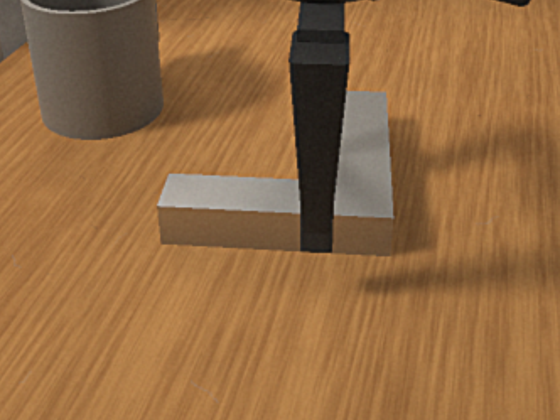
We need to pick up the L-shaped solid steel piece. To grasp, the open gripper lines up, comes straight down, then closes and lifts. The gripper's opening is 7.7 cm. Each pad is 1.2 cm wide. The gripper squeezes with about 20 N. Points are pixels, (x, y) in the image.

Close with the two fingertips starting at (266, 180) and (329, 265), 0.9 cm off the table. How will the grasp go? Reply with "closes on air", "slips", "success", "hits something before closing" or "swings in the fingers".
swings in the fingers
